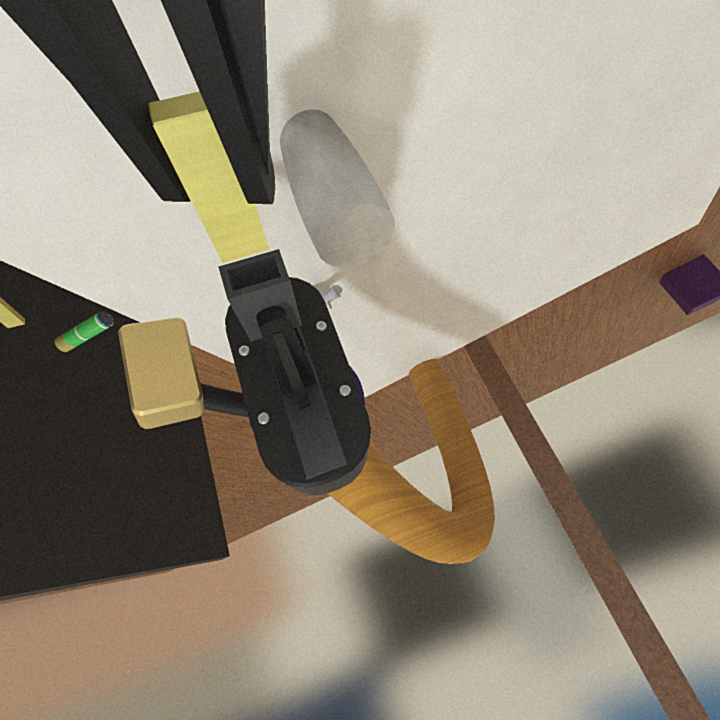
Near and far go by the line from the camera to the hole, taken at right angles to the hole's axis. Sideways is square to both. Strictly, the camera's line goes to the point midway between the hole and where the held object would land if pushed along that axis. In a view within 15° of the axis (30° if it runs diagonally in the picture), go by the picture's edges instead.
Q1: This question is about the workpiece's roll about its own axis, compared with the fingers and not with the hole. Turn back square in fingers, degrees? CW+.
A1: +21°
